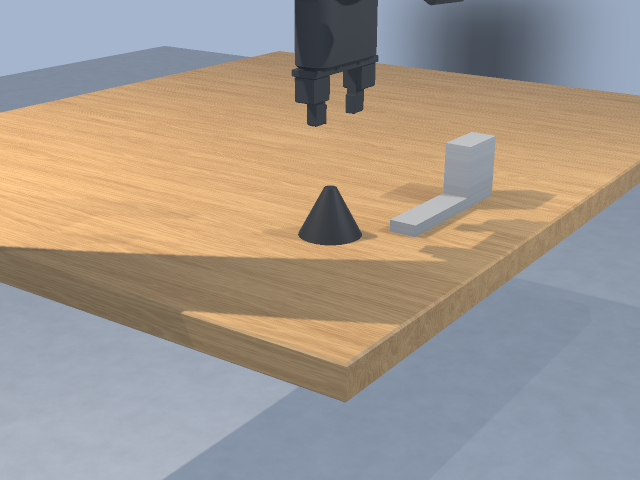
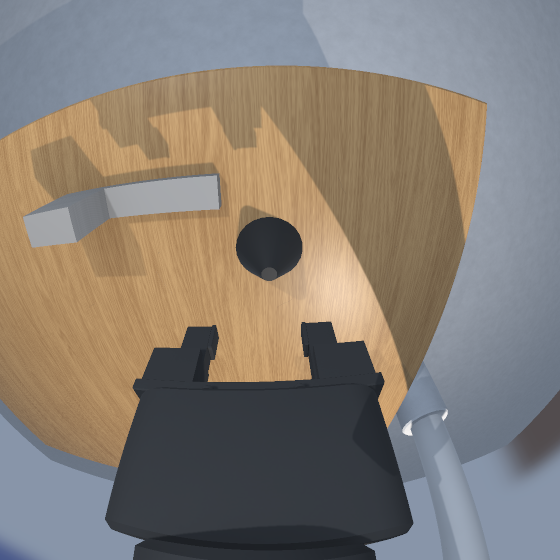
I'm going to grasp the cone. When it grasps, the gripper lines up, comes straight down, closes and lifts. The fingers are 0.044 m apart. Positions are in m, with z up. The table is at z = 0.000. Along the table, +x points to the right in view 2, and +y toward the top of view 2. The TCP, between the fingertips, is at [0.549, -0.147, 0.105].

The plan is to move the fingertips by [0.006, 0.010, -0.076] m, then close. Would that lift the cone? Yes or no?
No
